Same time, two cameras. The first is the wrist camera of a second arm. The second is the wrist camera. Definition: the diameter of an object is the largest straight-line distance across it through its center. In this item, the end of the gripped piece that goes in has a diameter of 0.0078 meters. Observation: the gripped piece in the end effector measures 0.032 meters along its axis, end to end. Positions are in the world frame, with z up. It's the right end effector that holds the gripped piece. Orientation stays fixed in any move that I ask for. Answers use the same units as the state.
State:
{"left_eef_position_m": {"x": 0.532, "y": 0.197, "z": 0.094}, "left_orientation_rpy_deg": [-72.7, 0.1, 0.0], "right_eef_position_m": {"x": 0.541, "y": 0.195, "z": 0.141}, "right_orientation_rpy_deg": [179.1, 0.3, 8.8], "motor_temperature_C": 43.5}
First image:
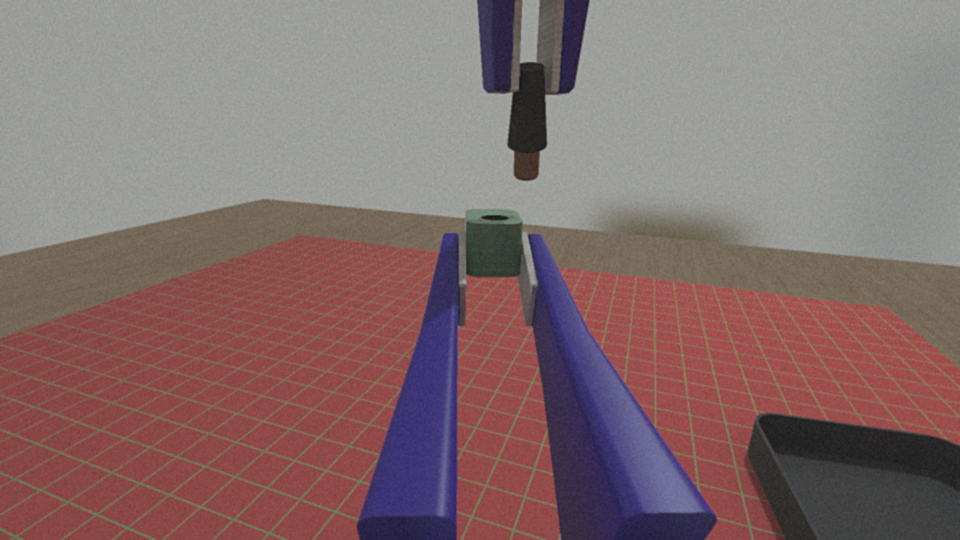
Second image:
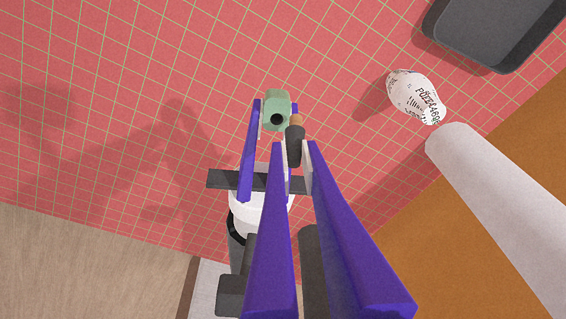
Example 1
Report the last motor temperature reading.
43.5 C
